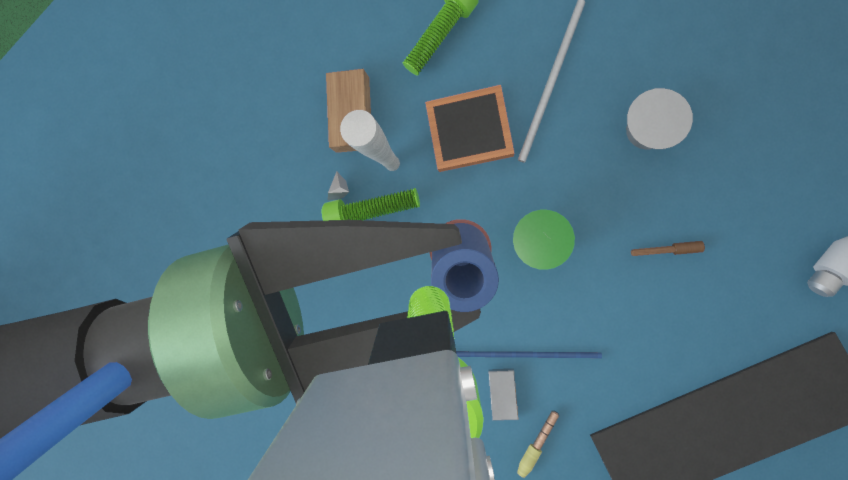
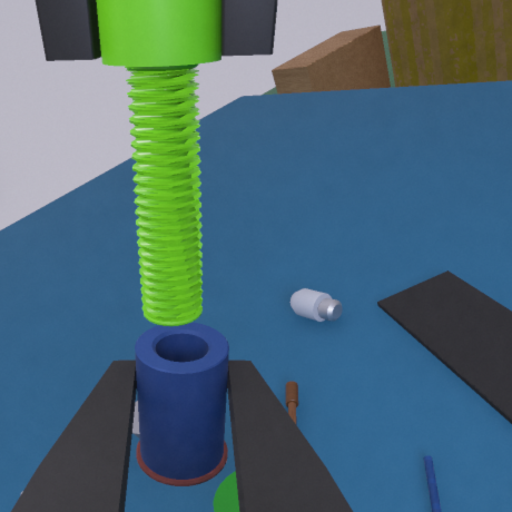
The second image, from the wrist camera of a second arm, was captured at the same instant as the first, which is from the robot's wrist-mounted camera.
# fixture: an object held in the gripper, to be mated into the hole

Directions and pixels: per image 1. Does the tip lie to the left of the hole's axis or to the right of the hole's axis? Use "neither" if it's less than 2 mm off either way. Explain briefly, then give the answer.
Tip at (429,304), hole at (464,281)
Gap along the axis ≈ 19.5 mm
Pushed straight in, it lands at (430,284)
Its miss has a component of 34.9 px to the left
Scale that way ≈ 2.37 px/mm
Offset = 34.9 / 2.37 = 14.7 mm
=> left

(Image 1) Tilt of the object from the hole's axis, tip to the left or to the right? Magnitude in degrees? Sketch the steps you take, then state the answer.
Tip at (429,304)
10 mm back along its center line: (429,315)
If it were straight, that would be at (428,316)
The difference has a component of 0.7 px to the right
At about 2.76 px/mm, that's 0.7 / 2.76 = 0.3 mm
Its tail end leans asin(0.3 / 10) = 2° that way, so its tip points to the left
=> left, 2°

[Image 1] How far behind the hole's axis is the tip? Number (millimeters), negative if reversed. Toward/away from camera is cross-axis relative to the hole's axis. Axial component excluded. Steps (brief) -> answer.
Image 1: tip at (429,304), hole at (464,281)
Image 2: tip at (172,312), hole at (182,344)
Let g be the gap along the axis, d the offset away from image 1's camera, and s the offset to the right in image 1
s ≈ -14.7 mm
In image 1 it looks 6.8 mm out along the axis: 0.38 g + 0.92 d + 0.09 s = 6.8
In image 2 it looks 8.4 mm out along the axis: 0.84 g - 0.12 d + 0.53 s = 8.4
Solving: g = 19.4 mm, d = 0.8 mm
=> 0.8
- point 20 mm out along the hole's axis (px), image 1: (467,301)
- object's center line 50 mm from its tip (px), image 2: (164,108)
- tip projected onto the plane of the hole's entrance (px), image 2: (173,373)

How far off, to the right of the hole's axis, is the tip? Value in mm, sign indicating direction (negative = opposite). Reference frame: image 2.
-2.5

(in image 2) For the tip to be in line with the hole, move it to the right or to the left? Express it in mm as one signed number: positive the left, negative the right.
-2.5
